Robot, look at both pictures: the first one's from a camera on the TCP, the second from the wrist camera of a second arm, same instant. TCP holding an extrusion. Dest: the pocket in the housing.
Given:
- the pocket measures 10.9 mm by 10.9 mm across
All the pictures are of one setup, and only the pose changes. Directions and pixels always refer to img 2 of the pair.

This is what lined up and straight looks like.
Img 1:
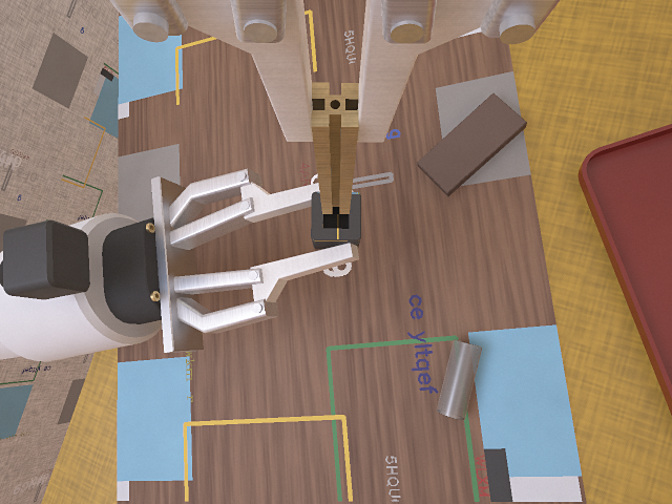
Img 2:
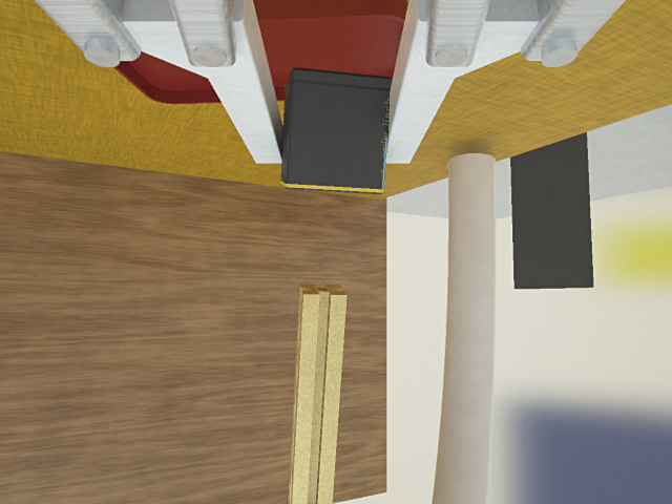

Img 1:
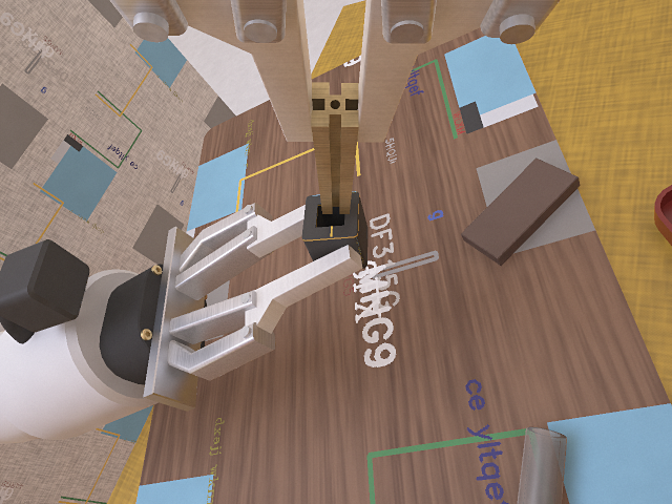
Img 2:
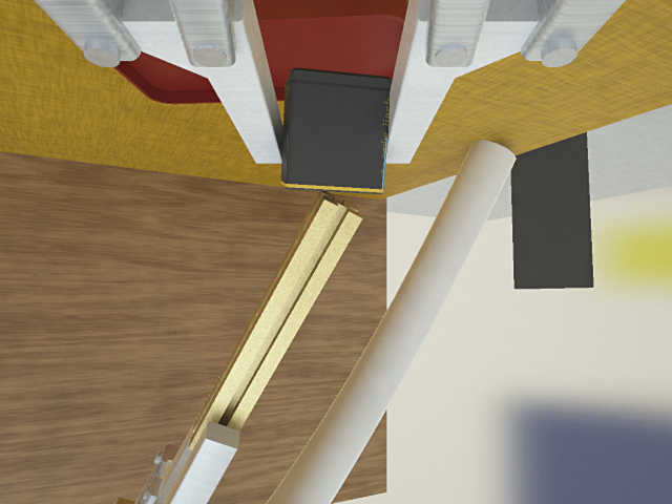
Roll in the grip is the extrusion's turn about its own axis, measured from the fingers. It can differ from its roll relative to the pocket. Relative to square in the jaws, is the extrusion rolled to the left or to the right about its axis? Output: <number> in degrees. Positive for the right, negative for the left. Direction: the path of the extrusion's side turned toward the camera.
0

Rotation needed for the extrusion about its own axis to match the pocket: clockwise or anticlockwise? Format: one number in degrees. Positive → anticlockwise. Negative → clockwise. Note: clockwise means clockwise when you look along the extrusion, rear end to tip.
0

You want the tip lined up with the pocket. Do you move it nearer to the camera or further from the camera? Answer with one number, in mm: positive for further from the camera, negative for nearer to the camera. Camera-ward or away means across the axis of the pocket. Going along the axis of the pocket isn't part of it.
-3

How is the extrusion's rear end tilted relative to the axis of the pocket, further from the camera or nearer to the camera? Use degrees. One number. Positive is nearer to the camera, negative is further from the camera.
-9

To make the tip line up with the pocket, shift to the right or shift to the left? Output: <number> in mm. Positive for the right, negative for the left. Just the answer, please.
-3

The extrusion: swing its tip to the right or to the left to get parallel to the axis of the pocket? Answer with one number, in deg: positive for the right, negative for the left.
-25

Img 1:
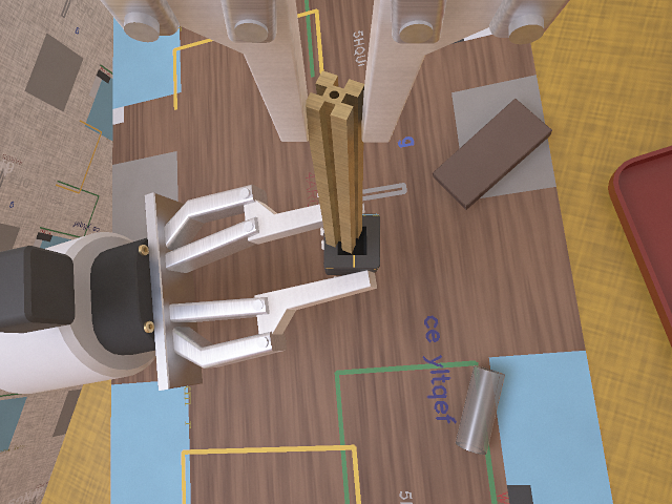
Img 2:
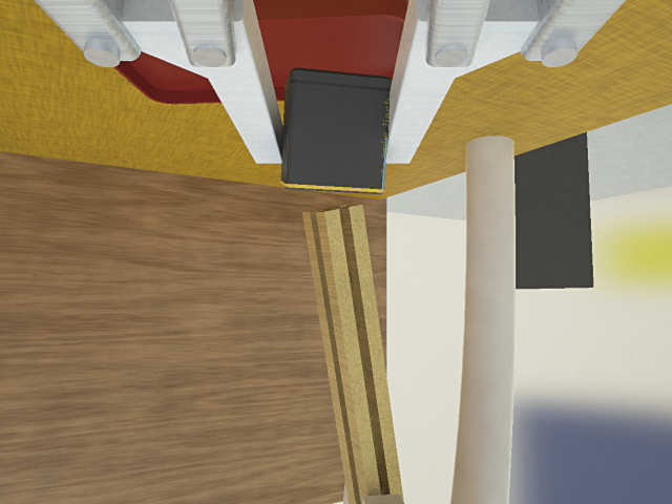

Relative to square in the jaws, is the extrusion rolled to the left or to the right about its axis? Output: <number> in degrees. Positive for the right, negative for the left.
+23

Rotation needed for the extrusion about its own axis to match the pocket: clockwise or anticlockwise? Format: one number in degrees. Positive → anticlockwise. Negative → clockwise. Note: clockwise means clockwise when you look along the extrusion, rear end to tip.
+23

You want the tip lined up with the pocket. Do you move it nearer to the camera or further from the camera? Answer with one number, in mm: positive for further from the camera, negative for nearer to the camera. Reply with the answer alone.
+3

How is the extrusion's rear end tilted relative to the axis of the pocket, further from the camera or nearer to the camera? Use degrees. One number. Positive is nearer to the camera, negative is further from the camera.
+1

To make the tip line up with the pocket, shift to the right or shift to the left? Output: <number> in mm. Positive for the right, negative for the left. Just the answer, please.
-1

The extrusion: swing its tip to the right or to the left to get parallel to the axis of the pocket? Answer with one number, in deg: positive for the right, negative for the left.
+12

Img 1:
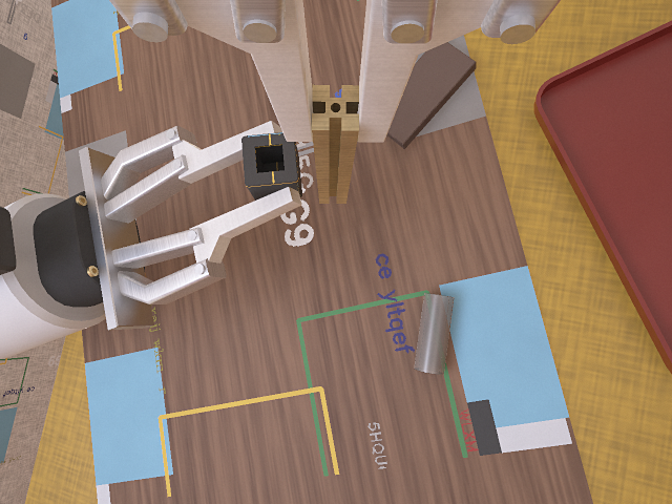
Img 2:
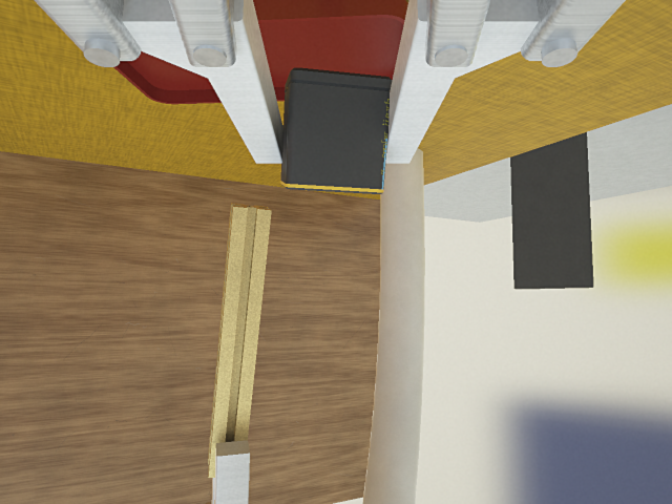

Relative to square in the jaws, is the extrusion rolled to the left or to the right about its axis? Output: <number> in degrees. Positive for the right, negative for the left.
0

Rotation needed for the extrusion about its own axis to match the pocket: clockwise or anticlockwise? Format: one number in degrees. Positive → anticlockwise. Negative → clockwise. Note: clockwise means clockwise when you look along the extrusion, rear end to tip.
+6

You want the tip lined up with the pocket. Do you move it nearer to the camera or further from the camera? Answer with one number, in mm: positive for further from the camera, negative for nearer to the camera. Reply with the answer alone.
-22

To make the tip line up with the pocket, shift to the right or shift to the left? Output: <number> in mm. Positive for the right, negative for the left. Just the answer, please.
+19

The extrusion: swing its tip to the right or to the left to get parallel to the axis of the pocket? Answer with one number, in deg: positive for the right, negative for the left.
-4

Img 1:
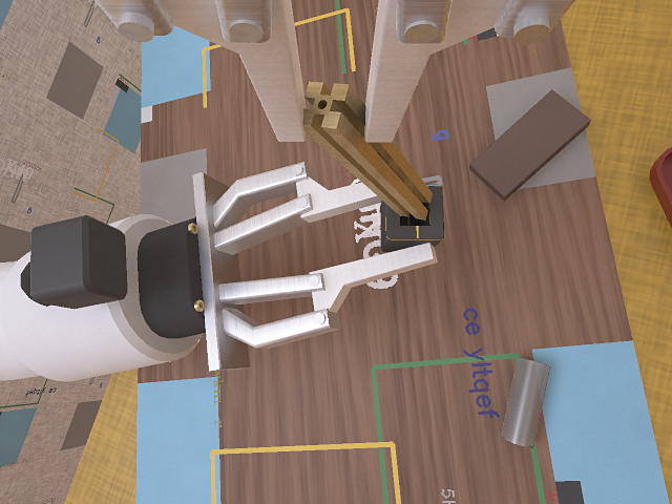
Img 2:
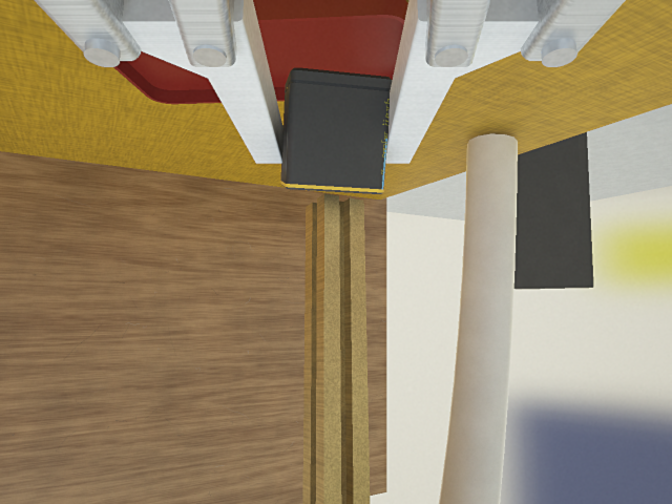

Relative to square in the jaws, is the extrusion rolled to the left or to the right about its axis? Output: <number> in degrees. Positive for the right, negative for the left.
+17

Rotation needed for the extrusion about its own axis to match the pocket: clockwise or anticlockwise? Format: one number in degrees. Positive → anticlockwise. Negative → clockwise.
+17

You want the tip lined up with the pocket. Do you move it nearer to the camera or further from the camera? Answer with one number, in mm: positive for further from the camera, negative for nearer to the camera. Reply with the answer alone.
0

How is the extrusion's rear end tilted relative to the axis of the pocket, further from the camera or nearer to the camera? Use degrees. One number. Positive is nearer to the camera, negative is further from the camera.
+23

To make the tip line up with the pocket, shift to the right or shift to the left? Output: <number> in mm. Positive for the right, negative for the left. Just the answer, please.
-2

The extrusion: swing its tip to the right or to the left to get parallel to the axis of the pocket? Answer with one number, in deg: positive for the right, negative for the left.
+4

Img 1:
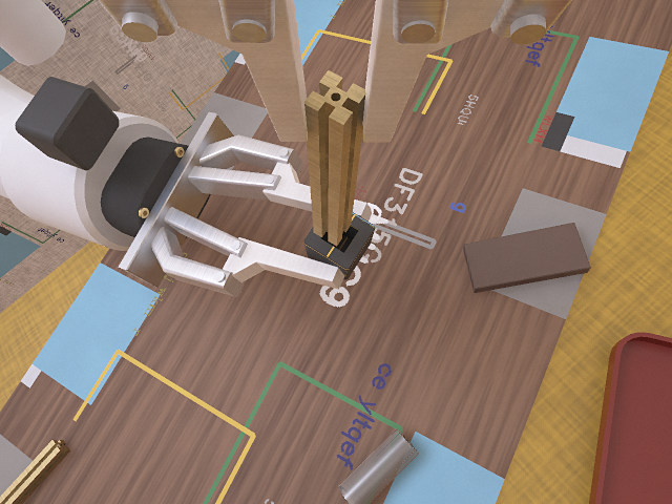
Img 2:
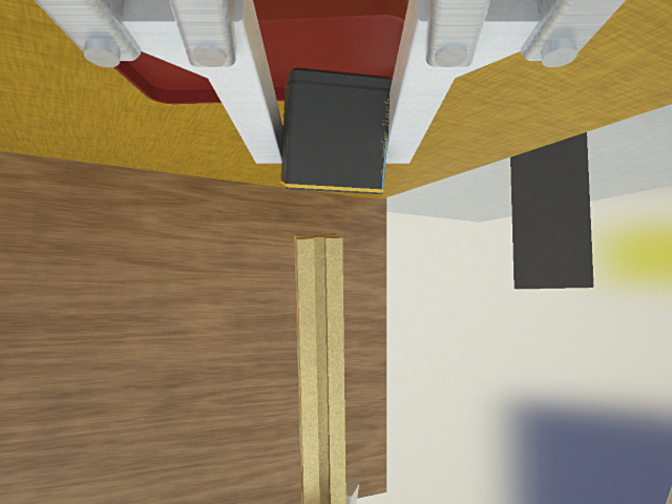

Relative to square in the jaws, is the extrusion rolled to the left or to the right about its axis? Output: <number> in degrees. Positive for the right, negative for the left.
+31

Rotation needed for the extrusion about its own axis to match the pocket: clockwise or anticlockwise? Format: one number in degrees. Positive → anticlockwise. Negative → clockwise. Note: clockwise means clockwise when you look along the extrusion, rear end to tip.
-1

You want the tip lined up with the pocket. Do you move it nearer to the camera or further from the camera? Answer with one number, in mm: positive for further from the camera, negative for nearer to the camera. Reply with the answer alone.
+2

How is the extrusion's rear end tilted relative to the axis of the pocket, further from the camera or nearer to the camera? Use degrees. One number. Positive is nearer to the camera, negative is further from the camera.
+1

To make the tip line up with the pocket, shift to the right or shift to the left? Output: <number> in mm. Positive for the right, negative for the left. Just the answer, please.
+2

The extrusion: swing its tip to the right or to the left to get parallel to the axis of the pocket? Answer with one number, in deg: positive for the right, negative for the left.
+5
